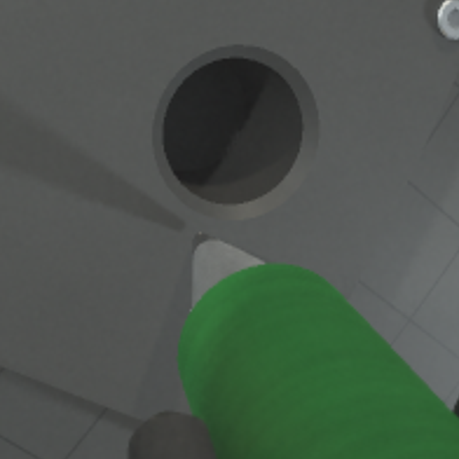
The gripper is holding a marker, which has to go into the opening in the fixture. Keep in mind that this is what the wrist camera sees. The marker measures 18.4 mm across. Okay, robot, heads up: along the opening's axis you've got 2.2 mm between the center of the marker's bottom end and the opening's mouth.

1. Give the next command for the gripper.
Swing the marker's tail end 6° to the right, pivoting on its leading end. Shift the marker 0.0061 m to the right and 0.0151 m toward the top of the picture. Then push it straight in.

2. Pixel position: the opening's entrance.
x=238, y=133

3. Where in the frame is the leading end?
x=199, y=238

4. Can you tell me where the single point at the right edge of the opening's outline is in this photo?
x=307, y=132

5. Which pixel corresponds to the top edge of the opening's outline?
x=240, y=58

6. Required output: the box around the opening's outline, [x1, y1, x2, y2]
[165, 58, 307, 207]

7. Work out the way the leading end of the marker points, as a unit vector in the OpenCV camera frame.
[0.00, -0.14, 0.99]

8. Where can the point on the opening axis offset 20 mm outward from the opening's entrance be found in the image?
x=287, y=156

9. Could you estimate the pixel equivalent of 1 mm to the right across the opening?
6.4

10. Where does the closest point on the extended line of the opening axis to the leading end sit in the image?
x=243, y=135

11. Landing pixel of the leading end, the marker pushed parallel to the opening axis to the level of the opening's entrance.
x=195, y=234
